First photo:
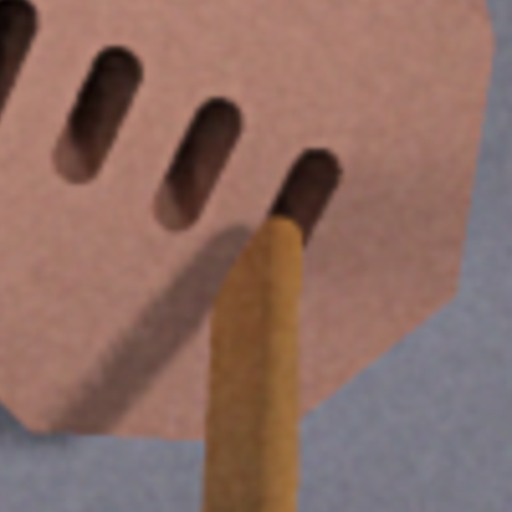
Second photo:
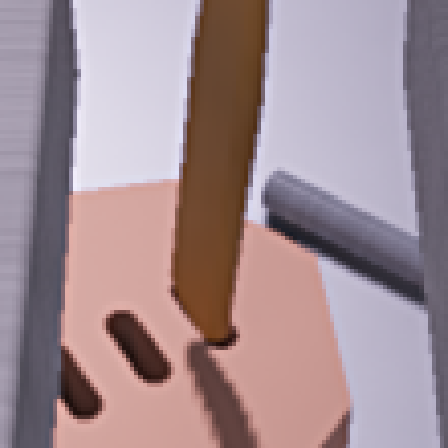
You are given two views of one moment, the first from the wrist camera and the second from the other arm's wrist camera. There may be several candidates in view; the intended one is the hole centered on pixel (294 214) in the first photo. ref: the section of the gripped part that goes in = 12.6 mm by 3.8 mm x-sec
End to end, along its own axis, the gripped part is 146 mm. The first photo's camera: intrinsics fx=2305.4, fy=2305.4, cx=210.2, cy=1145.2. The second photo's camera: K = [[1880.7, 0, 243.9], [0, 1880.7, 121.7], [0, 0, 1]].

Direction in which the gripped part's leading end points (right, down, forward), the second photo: [-0.08, 0.58, 0.81]
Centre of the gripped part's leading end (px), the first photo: [256, 250]
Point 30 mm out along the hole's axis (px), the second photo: [201, 170]
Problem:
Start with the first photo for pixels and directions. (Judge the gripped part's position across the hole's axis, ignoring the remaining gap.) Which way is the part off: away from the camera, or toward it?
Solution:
away
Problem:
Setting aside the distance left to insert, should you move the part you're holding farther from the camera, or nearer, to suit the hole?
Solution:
Nearer
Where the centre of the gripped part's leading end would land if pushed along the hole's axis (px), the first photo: [255, 228]
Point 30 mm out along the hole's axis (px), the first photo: [307, 365]
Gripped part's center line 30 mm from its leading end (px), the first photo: [250, 444]
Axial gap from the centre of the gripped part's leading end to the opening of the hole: 4.8 mm
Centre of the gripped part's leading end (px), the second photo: [197, 315]
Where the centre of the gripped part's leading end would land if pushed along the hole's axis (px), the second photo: [198, 336]
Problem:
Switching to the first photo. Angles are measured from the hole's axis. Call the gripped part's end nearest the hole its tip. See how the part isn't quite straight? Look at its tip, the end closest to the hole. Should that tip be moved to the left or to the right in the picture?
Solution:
Left
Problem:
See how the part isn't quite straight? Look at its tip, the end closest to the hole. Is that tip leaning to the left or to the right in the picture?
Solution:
Right
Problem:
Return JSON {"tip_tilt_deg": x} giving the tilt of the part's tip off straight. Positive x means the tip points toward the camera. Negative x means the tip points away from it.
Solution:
{"tip_tilt_deg": 6}
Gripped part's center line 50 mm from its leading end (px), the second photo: [225, 90]
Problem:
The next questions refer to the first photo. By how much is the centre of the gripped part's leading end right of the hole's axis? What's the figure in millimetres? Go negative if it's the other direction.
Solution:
-3.8
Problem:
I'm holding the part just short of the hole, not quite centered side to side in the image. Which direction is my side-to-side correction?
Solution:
Rightward.
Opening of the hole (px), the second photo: [204, 312]
